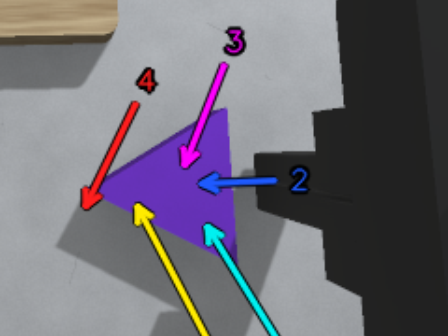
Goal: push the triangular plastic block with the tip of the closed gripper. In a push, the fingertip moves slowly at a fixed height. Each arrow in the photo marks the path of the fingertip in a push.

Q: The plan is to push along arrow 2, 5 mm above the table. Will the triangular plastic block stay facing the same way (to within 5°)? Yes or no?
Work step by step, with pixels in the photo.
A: The push goes from (274, 180) to (201, 183).
In the photo, it goes mostly left.
The center of mass is at (178, 185).
The push's line passes through the center of mass.
Pushing left, through the center of mass, slides it with almost no turn.
Answer: Yes
